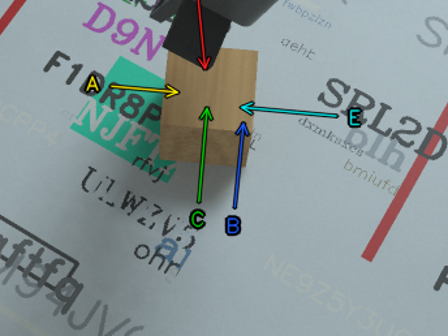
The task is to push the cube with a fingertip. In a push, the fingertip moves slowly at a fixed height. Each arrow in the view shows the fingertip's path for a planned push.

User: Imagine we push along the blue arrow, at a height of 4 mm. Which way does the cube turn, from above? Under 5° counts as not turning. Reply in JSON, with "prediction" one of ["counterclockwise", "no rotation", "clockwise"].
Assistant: {"prediction": "counterclockwise"}
